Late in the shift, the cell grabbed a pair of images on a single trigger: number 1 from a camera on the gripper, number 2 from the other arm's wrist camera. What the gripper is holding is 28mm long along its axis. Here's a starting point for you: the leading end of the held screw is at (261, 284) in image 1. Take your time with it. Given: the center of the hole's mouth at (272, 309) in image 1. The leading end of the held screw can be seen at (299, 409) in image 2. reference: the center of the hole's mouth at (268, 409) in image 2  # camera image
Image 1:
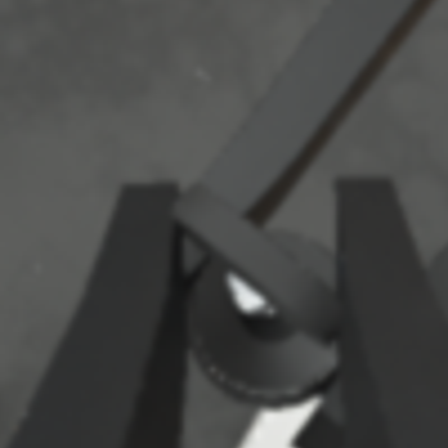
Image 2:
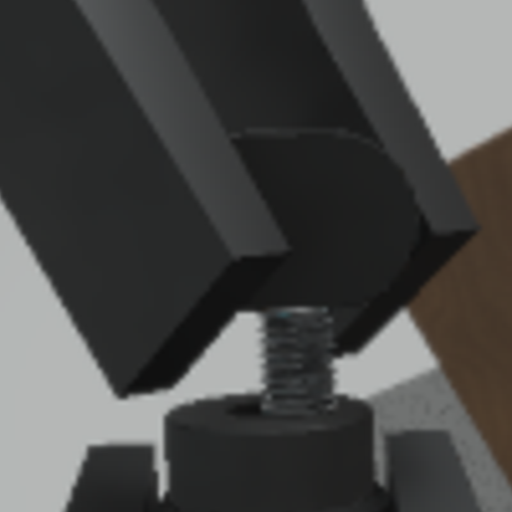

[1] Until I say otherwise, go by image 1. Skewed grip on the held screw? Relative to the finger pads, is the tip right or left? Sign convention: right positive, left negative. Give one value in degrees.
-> 0
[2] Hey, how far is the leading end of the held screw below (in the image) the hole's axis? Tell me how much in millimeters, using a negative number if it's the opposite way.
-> -3
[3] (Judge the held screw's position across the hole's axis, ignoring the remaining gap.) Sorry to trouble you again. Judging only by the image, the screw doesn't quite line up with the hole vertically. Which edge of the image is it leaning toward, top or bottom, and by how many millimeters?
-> Top, 3 mm
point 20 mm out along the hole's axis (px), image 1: (270, 291)
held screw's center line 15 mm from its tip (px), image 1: (260, 269)
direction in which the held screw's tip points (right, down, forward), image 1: [-0.05, 0.22, 0.97]
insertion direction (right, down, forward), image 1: [-0.04, 0.23, 0.97]
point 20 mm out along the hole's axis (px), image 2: (259, 212)
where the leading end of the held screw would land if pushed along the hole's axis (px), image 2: (300, 411)
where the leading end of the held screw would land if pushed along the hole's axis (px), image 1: (261, 285)
